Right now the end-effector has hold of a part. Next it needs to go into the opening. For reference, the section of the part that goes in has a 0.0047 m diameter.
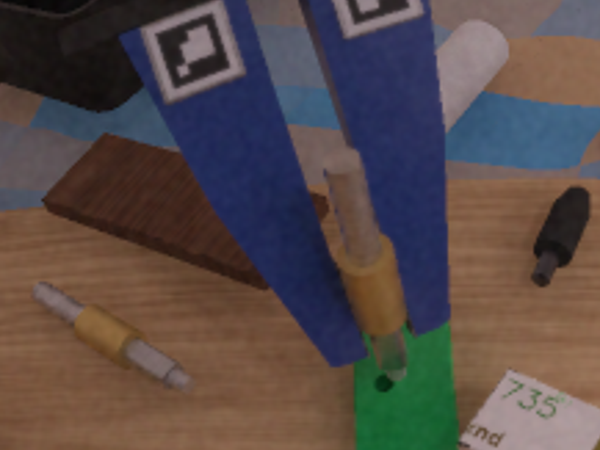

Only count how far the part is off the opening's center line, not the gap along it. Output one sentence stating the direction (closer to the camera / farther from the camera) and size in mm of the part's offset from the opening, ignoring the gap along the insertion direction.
The part is 4.3 mm closer to the camera.
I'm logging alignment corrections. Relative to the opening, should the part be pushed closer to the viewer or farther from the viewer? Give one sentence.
It should be pushed farther from the viewer.
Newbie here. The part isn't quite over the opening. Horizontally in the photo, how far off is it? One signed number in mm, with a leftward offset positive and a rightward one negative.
-3.7 mm
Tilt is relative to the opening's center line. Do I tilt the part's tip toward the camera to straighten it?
Yes.
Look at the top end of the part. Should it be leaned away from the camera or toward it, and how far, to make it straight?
Away from the camera, 2 degrees
